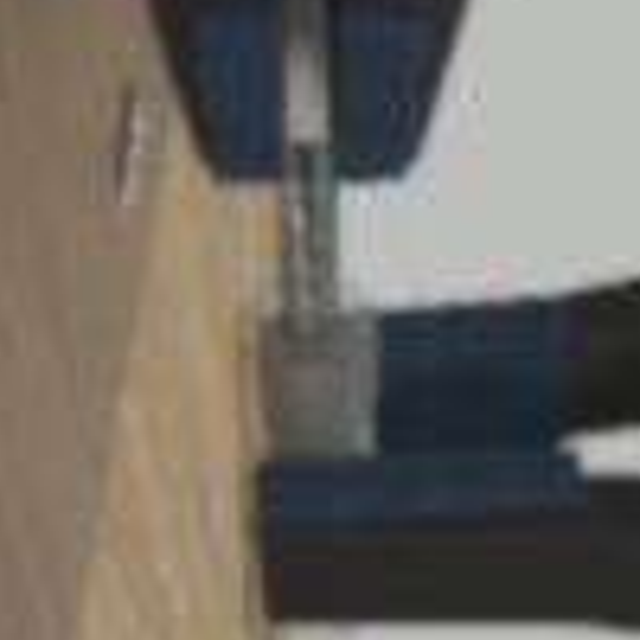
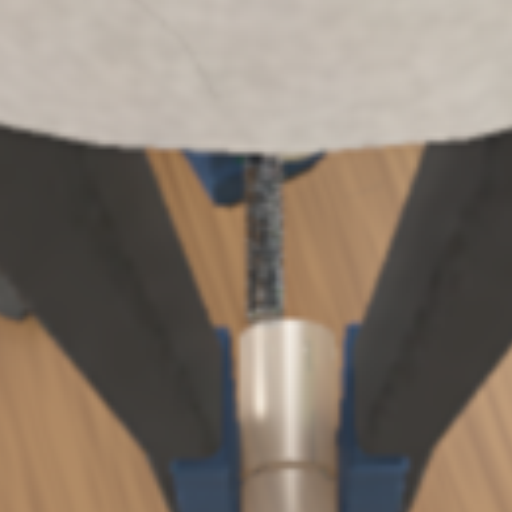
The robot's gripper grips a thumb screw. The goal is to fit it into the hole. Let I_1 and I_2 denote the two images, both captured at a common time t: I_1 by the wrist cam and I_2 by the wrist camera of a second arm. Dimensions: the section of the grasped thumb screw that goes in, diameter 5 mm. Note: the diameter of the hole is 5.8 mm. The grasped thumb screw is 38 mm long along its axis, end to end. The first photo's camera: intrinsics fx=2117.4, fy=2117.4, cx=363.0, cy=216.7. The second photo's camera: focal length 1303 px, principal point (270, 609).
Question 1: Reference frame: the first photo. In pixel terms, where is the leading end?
(309, 315)
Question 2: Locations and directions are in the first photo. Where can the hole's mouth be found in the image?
(306, 315)
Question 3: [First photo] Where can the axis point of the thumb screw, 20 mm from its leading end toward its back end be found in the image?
(309, 135)
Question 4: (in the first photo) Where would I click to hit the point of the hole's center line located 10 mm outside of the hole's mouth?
(307, 230)
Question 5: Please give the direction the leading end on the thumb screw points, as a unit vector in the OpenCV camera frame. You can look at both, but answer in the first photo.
[-0.02, 0.73, 0.68]
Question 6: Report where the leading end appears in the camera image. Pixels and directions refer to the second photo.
(265, 321)
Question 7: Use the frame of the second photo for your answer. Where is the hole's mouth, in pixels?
(287, 342)
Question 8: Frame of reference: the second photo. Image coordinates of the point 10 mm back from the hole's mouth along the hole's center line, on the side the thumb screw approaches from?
(286, 271)
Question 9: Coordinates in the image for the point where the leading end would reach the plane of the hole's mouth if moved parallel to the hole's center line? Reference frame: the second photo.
(265, 341)
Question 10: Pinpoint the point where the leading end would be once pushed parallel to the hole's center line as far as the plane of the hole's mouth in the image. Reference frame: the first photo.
(309, 338)
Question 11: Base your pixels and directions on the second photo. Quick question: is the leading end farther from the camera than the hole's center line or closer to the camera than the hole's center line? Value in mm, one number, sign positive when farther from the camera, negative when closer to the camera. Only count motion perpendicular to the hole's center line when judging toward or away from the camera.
-0.2
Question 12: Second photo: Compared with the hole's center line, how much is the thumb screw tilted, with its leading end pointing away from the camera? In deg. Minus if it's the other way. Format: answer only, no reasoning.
-0.6
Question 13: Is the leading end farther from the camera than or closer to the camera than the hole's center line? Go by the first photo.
Closer
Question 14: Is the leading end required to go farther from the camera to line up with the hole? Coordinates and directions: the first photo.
Yes
